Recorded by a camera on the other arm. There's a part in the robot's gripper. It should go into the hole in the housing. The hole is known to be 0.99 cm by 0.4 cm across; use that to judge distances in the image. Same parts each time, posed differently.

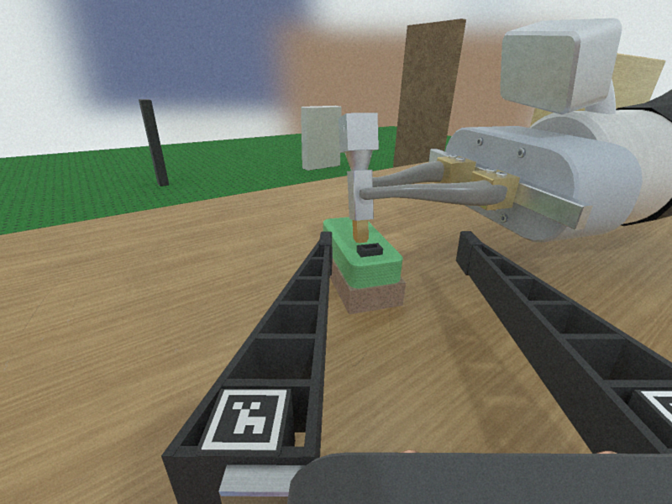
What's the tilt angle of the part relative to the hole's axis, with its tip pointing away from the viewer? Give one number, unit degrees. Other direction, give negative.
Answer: -15
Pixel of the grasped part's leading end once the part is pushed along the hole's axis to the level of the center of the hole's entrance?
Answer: (361, 247)
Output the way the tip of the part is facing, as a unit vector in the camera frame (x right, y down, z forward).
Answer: [0.05, 0.97, 0.22]

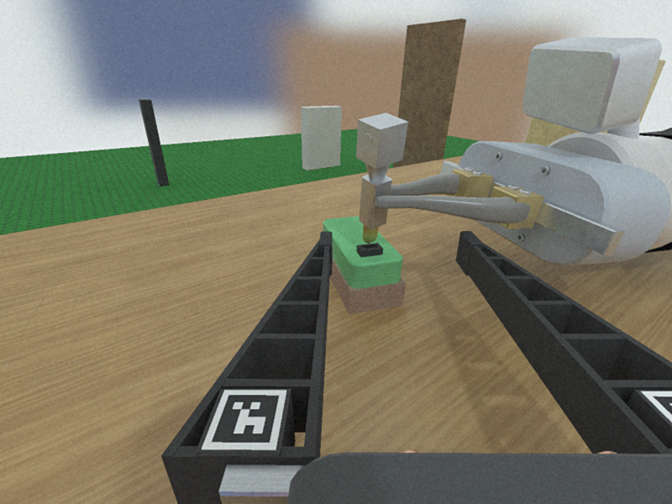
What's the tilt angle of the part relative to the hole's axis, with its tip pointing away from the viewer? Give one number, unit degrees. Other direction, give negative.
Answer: 12
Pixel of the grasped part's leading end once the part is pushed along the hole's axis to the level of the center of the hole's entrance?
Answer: (370, 246)
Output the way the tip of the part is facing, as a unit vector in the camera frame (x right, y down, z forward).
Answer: [-0.02, 0.76, 0.64]

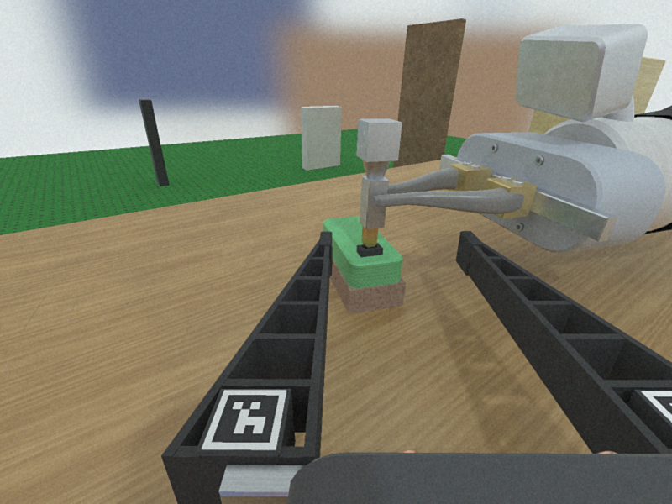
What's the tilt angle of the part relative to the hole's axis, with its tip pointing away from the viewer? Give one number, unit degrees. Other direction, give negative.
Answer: 0
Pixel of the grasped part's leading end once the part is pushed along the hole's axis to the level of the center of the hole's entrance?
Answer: (370, 246)
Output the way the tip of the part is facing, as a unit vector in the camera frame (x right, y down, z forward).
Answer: [-0.02, 0.89, 0.46]

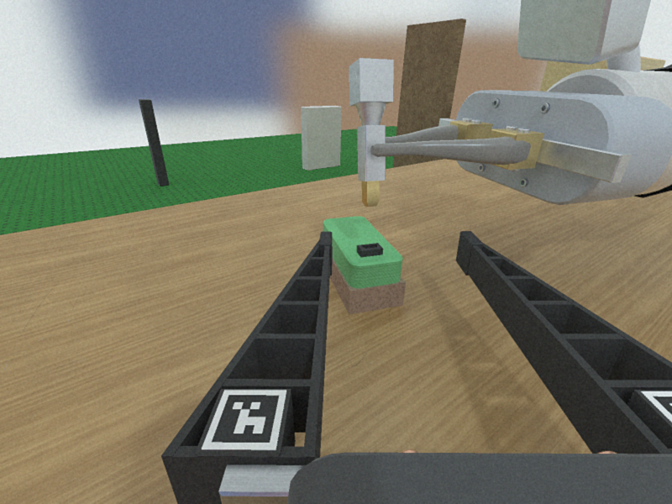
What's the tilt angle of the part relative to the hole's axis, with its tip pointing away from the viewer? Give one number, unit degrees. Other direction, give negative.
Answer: -12
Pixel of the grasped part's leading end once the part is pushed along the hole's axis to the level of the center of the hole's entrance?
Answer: (368, 250)
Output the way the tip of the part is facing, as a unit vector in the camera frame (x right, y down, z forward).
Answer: [0.04, 0.96, 0.26]

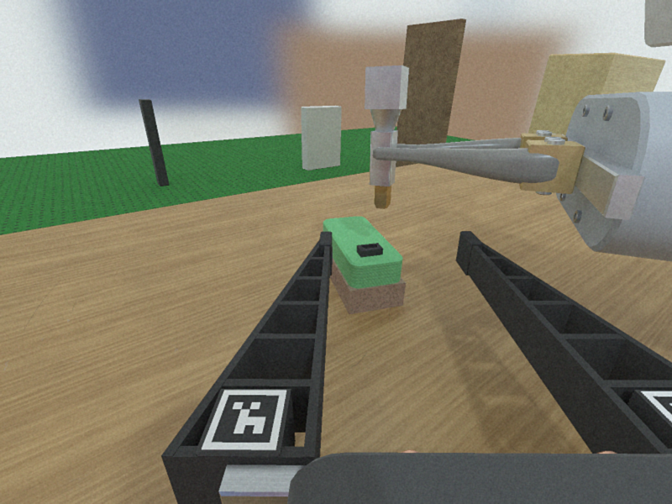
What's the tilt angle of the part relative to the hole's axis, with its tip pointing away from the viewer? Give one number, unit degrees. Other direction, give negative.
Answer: -3
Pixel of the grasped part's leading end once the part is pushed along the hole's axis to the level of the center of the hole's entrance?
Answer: (377, 245)
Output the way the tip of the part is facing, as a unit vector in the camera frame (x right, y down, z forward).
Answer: [0.01, 0.91, 0.41]

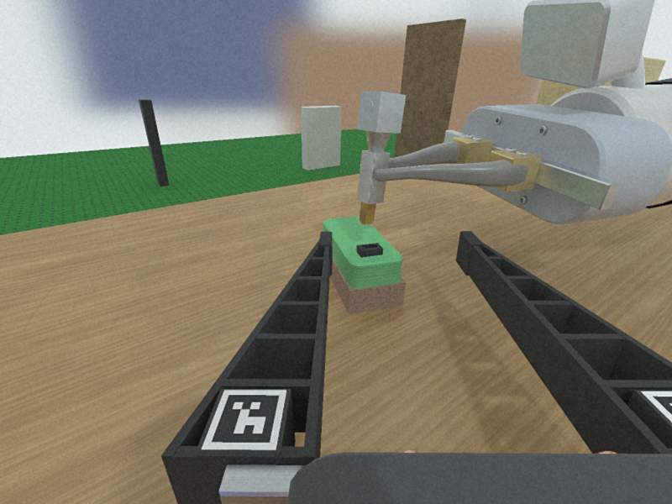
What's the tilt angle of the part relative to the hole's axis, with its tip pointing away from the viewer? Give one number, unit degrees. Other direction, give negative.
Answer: -5
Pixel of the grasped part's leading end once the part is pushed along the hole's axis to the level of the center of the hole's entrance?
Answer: (365, 243)
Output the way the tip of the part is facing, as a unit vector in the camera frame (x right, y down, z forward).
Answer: [-0.08, 0.92, 0.39]

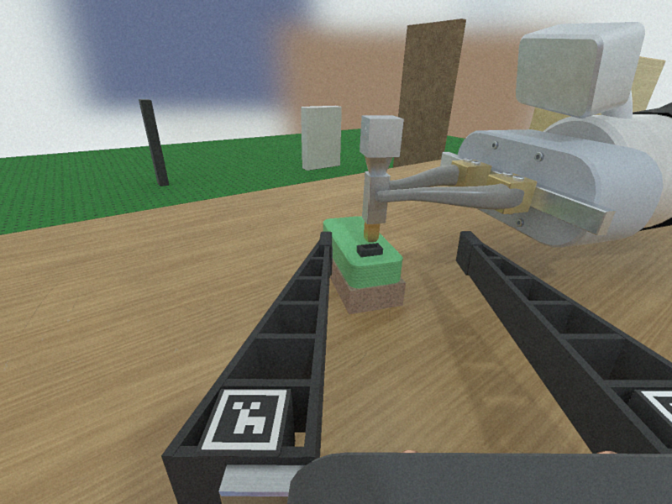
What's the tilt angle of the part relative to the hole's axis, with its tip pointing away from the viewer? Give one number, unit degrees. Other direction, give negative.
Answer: 0
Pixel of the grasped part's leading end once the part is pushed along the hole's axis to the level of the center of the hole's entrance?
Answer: (371, 243)
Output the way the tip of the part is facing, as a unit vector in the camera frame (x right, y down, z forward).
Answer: [-0.02, 0.88, 0.47]

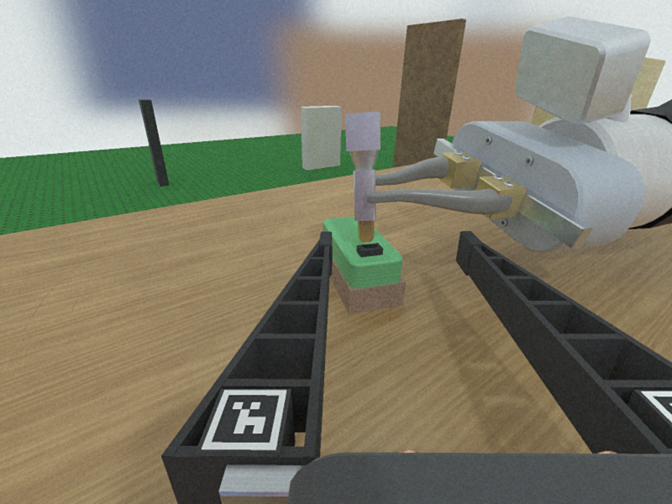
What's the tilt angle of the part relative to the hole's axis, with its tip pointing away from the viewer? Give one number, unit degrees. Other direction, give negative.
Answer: -11
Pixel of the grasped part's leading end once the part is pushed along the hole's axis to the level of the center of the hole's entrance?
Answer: (365, 246)
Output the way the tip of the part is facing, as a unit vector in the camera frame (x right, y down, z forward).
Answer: [0.04, 0.96, 0.28]
